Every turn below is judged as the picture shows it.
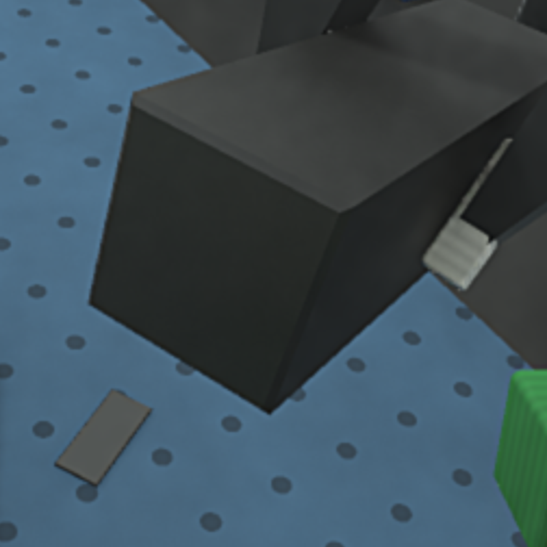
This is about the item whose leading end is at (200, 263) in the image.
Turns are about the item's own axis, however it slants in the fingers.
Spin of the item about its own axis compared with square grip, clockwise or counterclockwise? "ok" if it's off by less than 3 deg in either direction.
Counterclockwise
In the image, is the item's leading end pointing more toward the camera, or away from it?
Toward
